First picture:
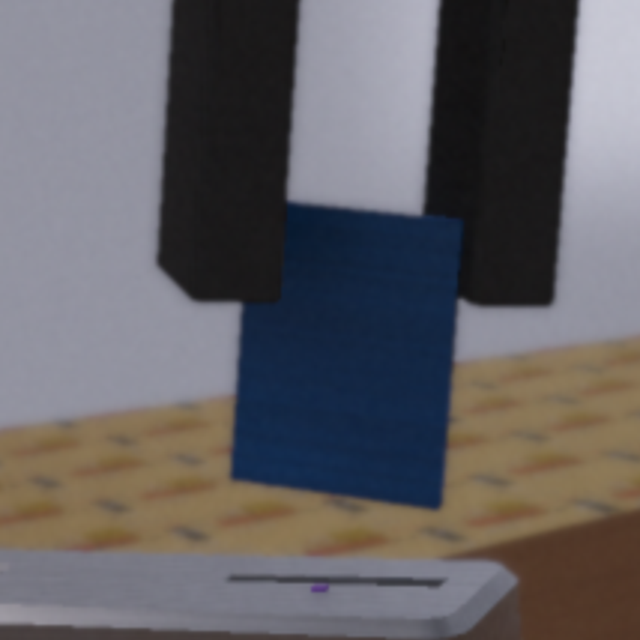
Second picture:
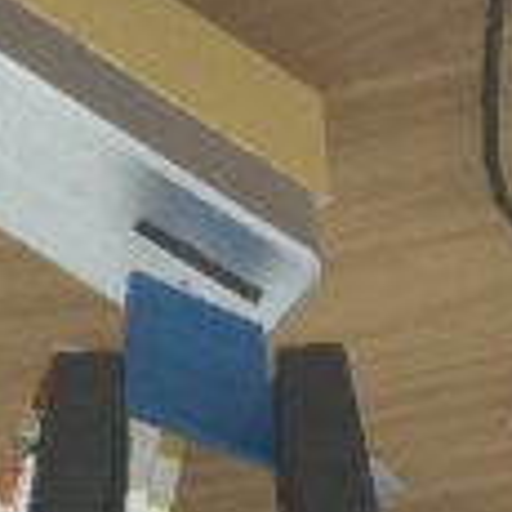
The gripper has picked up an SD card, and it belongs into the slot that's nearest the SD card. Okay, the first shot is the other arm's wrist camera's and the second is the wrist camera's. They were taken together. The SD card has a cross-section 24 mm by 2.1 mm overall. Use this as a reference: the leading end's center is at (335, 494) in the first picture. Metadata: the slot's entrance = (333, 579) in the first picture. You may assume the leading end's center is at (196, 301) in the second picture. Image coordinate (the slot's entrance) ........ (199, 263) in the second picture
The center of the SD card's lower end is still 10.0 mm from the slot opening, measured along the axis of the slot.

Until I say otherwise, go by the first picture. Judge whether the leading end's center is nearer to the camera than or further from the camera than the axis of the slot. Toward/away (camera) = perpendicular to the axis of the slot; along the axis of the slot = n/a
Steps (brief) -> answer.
The first picture: leading end at (335, 494), slot at (333, 579)
The second picture: leading end at (196, 301), slot at (199, 263)
Let g be the gap along the axis, d the offset away from the first picture's camera, and s the offset to the right in the first picture
s ≈ 0.8 mm
In the first picture it looks 9.3 mm out along the axis: 0.97 g + 0.24 d = 9.3
In the second picture it looks 6.2 mm out along the axis: 0.48 g - 0.88 d + 0.07 s = 6.2
Solving: g = 10.0 mm, d = -1.5 mm
So: Nearer
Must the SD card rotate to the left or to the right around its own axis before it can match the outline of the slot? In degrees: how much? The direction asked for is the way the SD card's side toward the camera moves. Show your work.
Across its leading end, its midline runs from (231, 478) to (441, 509)
Matched to the slot, that would run from (234, 476) to (439, 511)
So it's rolled about 4° to the right
So: Left, 4°
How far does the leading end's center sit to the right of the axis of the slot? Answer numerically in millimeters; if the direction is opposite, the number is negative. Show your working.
Leading end at (335, 494), slot at (333, 579)
Gap along the axis ≈ 10.0 mm
Pushed straight in, it lands at (340, 582)
Its miss has a component of 6.8 px to the right
Scale that way ≈ 9.0 px/mm
Offset = 6.8 / 9.0 = 0.8 mm
So: 0.8
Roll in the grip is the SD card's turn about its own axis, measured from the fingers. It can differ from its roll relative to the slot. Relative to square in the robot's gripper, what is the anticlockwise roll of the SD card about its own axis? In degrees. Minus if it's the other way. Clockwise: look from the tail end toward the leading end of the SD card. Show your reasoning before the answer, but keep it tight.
Across its leading end, its midline runs from (231, 478) to (441, 509)
Square in the fingers, that would run from (229, 494) to (438, 493)
So it's rolled about 31° clockwise
So: -31
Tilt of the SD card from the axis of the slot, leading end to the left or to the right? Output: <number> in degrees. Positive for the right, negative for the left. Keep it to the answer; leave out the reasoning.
-7
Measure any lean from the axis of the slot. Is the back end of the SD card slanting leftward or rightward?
It slants rightward.
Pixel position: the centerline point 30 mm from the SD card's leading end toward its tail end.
(354, 226)
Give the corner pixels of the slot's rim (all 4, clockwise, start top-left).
(223, 580), (234, 573), (446, 579), (438, 586)
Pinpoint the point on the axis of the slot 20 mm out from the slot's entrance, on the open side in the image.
(322, 402)
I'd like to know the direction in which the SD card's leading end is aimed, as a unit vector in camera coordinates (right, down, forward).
[-0.06, 0.99, 0.14]
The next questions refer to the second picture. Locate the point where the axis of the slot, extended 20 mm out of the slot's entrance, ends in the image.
(188, 324)
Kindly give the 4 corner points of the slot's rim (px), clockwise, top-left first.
(142, 217), (266, 293), (255, 306), (132, 231)
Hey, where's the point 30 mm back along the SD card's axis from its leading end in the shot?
(199, 429)
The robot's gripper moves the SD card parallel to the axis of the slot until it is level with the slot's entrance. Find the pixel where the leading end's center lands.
(201, 271)
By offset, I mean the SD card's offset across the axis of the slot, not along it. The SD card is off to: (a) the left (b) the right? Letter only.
b
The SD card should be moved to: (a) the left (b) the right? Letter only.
a
